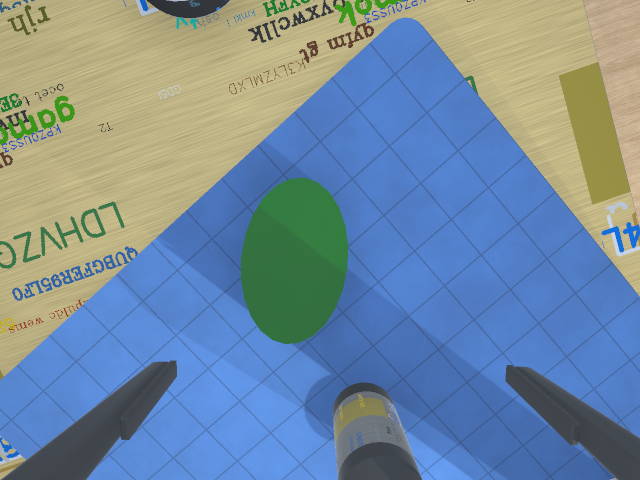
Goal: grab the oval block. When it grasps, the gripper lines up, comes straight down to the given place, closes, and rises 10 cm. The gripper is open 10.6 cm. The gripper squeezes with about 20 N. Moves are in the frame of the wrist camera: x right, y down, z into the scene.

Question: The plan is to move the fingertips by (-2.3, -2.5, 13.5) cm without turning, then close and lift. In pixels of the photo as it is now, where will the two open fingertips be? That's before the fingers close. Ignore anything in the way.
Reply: (215, 264) and (375, 266)

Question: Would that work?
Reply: No
